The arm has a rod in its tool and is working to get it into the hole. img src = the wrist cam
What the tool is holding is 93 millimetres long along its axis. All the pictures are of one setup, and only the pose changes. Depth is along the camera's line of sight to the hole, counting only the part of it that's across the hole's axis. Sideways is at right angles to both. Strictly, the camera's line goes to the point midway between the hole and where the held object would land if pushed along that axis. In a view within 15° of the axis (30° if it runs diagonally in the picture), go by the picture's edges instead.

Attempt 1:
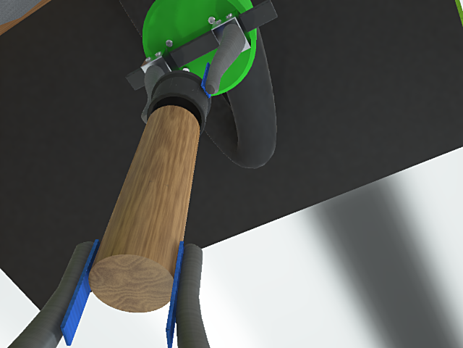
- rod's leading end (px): (173, 129)
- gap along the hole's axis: 9.8 mm

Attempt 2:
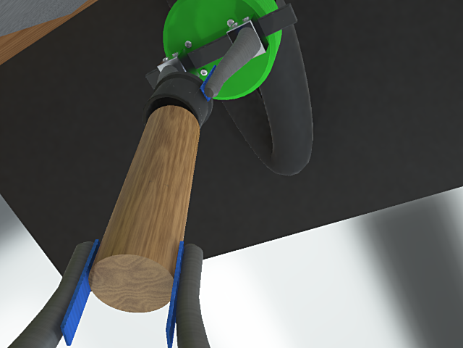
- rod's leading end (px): (173, 129)
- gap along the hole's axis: 7.4 mm

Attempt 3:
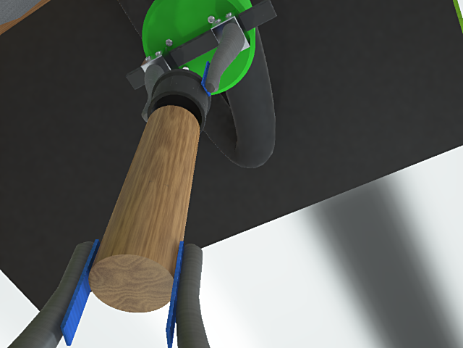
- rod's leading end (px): (173, 129)
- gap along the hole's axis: 11.7 mm

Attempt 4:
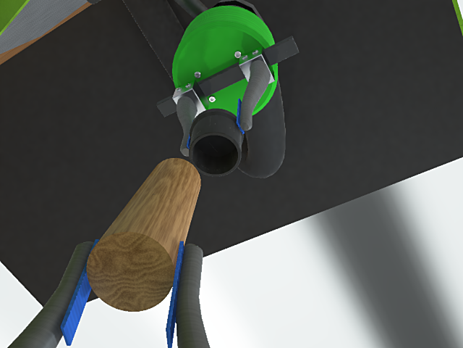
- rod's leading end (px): (175, 182)
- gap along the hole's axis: 25.0 mm

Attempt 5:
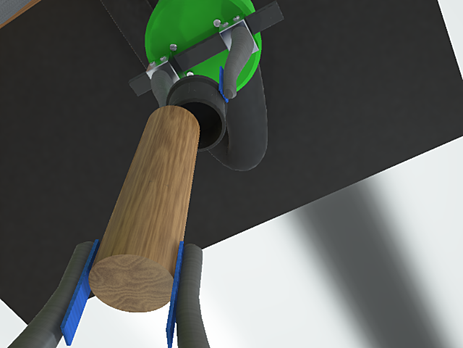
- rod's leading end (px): (173, 129)
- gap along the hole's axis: 2.7 mm

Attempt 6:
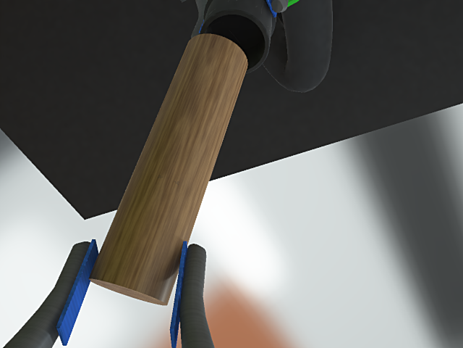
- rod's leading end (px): (217, 57)
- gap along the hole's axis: 9.1 mm

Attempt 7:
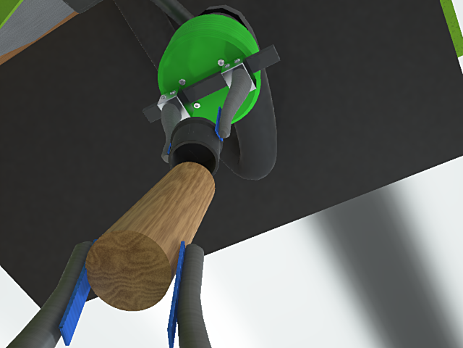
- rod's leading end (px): (190, 186)
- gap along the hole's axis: 30.5 mm

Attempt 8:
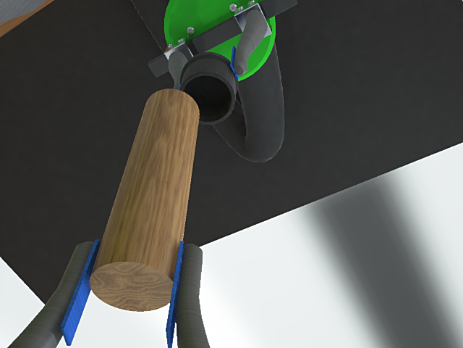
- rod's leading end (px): (172, 112)
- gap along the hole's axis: 21.8 mm
